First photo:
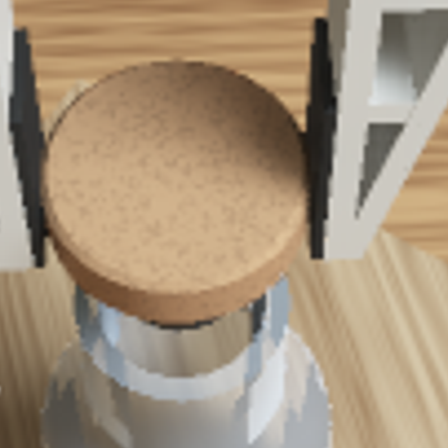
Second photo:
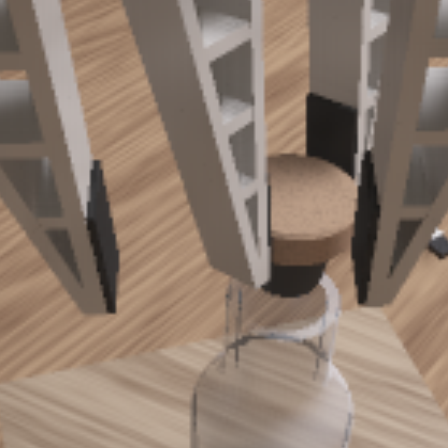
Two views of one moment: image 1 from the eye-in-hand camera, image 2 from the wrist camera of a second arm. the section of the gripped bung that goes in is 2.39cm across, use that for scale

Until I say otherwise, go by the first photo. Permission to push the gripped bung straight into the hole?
Yes. It's lined up and straight, so push it straight in.
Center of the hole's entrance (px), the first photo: (181, 299)
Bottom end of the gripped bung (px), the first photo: (179, 268)
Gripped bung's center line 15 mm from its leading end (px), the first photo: (177, 216)
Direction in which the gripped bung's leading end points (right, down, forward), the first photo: [0.03, 0.54, 0.84]
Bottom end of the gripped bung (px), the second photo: (285, 272)
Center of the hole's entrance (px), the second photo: (283, 298)
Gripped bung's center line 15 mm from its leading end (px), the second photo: (290, 230)
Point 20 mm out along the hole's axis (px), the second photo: (289, 244)
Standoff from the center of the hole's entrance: 10 mm
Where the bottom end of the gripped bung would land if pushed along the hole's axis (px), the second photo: (283, 298)
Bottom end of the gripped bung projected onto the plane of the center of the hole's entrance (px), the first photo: (180, 299)
